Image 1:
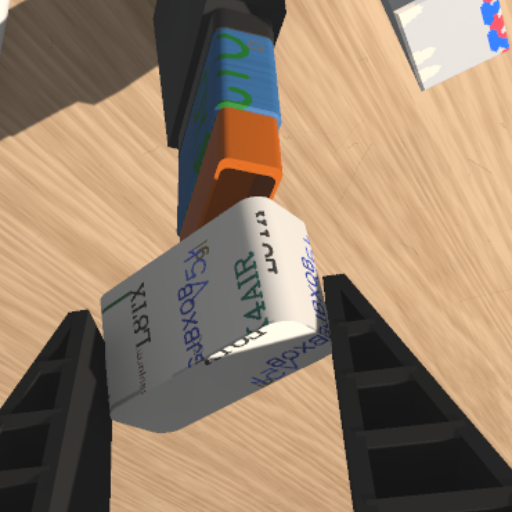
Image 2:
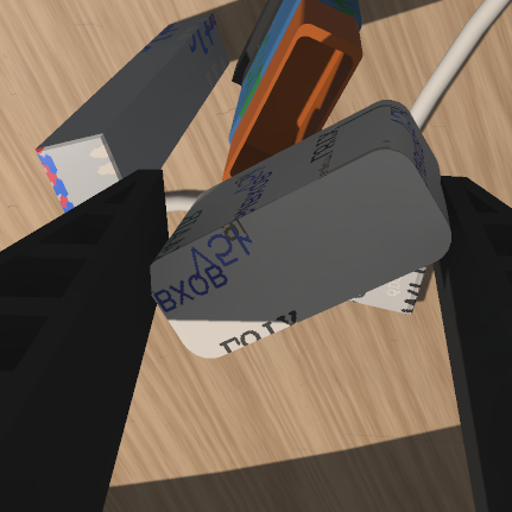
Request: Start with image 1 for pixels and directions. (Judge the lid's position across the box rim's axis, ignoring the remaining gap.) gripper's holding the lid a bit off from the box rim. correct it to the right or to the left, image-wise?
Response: to the right
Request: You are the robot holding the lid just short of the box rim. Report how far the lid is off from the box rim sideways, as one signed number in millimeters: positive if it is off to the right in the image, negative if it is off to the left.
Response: -5.3 mm
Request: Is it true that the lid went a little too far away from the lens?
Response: No
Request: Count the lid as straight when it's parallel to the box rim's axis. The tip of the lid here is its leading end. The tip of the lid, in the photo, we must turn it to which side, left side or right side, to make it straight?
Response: right
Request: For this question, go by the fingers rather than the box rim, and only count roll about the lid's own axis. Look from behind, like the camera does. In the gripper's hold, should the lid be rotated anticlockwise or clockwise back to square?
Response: It should be rotated clockwise by 31 degrees.
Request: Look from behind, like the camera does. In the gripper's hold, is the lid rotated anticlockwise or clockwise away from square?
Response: It's rotated anticlockwise by 31 degrees.
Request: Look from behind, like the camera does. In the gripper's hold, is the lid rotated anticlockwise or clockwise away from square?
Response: It's rotated anticlockwise by 31 degrees.
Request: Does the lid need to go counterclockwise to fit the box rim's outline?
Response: Yes
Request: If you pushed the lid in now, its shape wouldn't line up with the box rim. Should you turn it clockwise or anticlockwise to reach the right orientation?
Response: Turn it anticlockwise.
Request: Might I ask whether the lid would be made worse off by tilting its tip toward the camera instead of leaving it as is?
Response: Yes
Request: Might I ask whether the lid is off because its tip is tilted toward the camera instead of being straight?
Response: Yes
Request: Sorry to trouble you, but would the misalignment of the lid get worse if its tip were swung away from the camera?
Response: No
